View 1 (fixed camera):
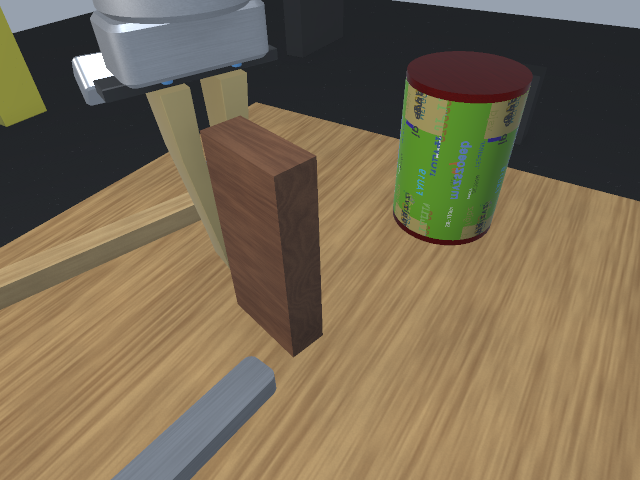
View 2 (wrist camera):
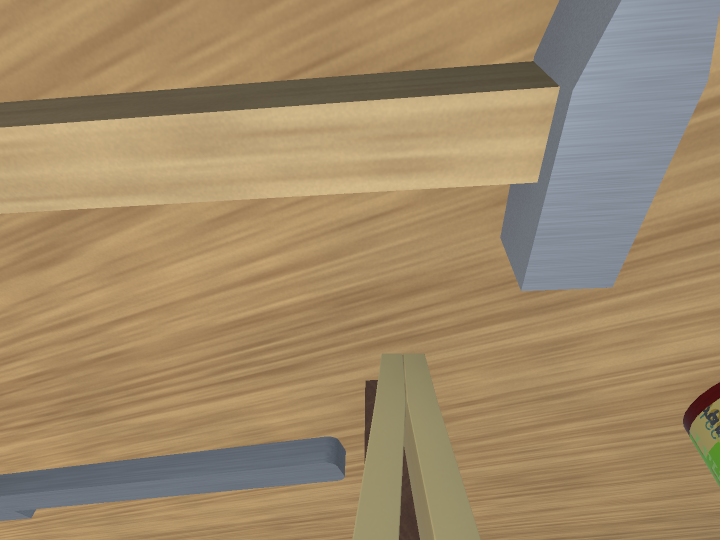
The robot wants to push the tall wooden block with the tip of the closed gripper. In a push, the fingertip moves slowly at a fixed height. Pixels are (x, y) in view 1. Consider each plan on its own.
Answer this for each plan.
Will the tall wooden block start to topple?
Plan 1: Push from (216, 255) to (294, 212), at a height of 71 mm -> Yes
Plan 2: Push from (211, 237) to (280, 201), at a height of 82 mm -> Yes
